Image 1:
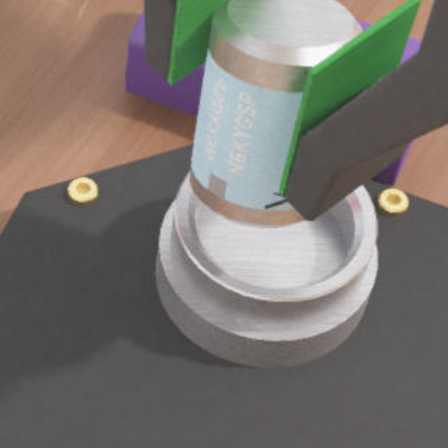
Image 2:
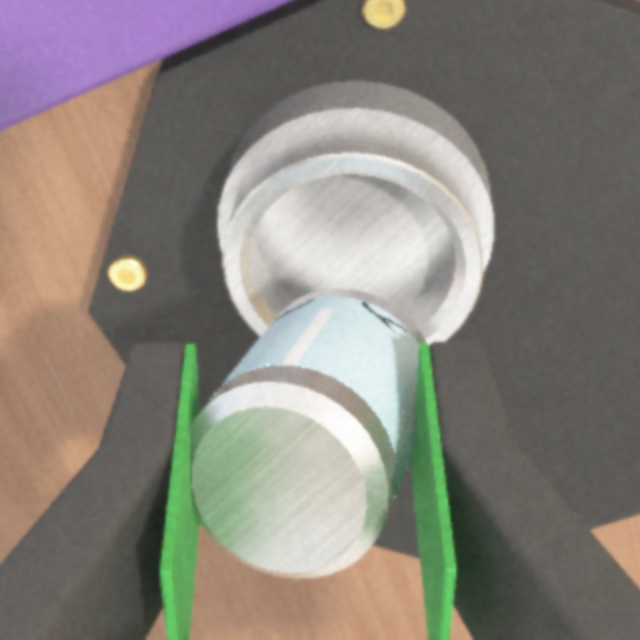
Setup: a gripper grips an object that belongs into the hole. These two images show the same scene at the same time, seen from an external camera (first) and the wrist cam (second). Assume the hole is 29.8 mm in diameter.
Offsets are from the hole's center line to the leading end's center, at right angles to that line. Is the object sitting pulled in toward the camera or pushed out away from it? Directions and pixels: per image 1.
Pulled in toward the camera, 6.3 mm.
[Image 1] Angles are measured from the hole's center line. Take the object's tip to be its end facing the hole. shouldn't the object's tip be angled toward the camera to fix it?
no
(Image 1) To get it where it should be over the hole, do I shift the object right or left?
right
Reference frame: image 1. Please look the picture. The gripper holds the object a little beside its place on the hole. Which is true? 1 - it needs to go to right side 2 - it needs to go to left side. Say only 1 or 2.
1
